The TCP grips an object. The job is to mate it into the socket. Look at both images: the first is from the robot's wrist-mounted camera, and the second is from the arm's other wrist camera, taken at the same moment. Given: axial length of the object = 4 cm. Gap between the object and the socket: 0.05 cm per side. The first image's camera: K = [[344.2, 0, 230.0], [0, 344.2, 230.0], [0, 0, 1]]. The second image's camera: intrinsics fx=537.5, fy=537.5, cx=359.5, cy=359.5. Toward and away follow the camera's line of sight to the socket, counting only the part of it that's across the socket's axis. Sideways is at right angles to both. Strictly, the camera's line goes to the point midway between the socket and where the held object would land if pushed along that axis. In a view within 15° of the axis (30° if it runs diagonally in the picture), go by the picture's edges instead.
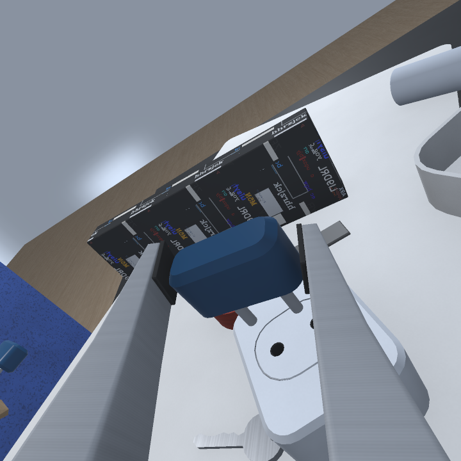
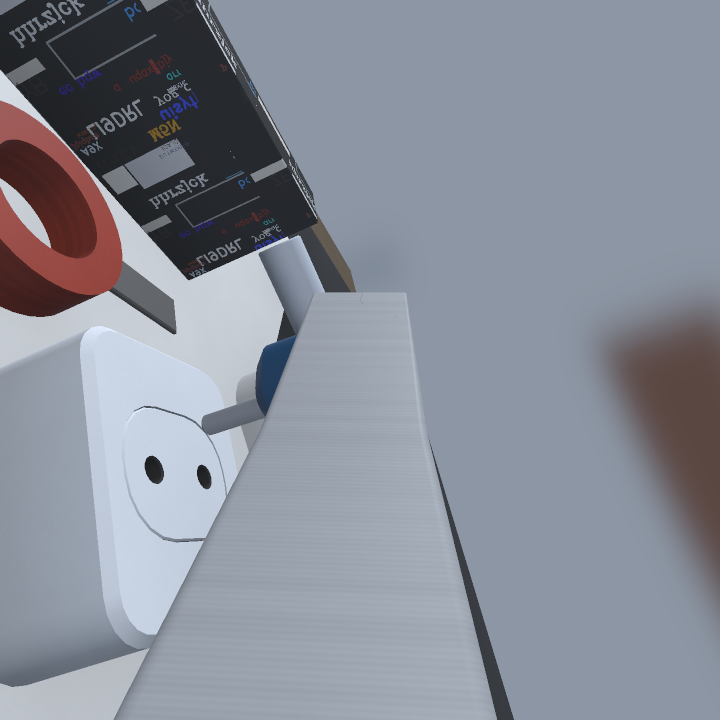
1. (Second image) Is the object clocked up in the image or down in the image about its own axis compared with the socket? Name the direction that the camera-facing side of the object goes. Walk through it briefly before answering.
Across its tip, its midline runs from (229, 456) to (231, 440)
Matched to the socket, that would run from (231, 457) to (229, 439)
So it's rolled about 23° up in the image
Answer: Up
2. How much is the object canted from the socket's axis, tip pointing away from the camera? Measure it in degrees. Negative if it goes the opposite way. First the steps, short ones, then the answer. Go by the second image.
If it were straight, the object would be seen about 64° from end-on
It's seen about 62° from end-on
Its back end leans 64 - 62 = 2° towards the camera, so its tip points away from the camera
Answer: +2
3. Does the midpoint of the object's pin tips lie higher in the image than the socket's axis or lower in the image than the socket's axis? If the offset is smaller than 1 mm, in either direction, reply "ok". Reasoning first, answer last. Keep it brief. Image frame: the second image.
Tip at (230, 448), socket at (181, 473)
Gap along the axis ≈ 14.2 mm
Pushed straight in, it lands at (175, 468)
Its miss has a component of 6.4 px up in the image
Scale that way ≈ 4.42 px/mm
Offset = 6.4 / 4.42 = 1.4 mm
Answer: Higher
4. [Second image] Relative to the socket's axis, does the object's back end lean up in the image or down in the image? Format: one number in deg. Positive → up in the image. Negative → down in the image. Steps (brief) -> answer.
Tip at (230, 448)
10 mm back along its center line: (270, 435)
If it were straight, that would be at (270, 433)
The difference has a component of 2.2 px down in the image
At about 4.62 px/mm, that's 2.2 / 4.62 = 0.5 mm
Its back end leans asin(0.5 / 10) = 3° that way, so its tip points up in the image
Answer: -3
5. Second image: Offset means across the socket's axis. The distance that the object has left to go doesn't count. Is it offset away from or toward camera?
Toward
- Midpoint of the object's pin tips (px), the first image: (274, 315)
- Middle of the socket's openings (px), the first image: (297, 336)
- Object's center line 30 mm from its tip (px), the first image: (232, 266)
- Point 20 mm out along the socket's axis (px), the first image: (272, 305)
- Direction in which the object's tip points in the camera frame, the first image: [0.54, 0.67, 0.51]
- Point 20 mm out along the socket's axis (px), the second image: (258, 445)
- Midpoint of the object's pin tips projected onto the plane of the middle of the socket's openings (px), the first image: (292, 337)
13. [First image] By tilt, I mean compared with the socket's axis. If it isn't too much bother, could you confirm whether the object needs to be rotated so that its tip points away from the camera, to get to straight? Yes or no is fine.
No
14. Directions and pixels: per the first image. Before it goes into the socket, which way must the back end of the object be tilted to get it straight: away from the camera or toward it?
The back end must be tilted 3° away from the camera.
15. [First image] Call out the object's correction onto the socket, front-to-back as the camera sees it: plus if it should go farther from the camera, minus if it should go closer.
-1.2 mm
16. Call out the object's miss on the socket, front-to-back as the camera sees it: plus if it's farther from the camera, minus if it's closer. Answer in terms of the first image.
+1.2 mm
